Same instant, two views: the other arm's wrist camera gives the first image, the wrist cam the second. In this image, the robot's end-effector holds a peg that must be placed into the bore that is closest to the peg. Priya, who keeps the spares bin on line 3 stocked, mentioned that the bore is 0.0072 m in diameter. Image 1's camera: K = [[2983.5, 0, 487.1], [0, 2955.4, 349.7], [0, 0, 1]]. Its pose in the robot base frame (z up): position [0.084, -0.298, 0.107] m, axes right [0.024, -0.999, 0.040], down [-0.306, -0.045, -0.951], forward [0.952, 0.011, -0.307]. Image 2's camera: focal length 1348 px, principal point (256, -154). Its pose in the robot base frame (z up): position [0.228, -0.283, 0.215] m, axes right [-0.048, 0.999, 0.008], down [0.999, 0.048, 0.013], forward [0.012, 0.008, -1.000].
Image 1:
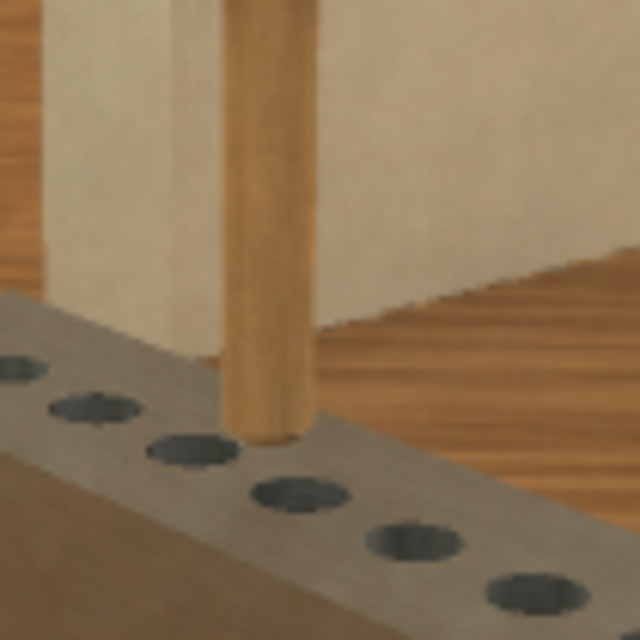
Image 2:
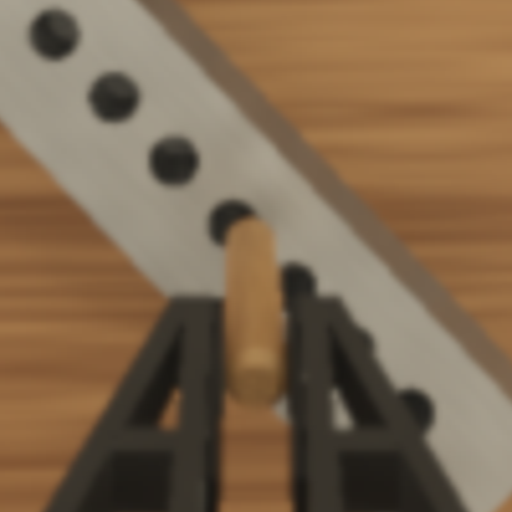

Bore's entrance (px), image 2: (232, 224)
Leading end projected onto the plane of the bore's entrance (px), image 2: (250, 231)
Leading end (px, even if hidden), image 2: (250, 239)
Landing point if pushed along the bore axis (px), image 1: (266, 489)
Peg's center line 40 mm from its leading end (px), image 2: (256, 368)
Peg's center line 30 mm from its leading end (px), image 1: (270, 22)
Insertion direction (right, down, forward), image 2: [-0.01, -0.01, 1.00]
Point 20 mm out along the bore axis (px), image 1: (306, 225)
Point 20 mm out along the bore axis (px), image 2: (231, 273)
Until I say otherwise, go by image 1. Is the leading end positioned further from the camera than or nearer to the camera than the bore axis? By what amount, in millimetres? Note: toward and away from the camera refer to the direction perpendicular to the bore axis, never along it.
Further, 1 mm
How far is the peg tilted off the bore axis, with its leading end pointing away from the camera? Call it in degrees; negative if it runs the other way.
-2
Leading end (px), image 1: (267, 438)
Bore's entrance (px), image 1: (300, 494)
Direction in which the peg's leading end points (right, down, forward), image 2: [-0.02, -0.04, 1.00]
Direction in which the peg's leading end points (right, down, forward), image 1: [-0.03, 0.96, 0.28]
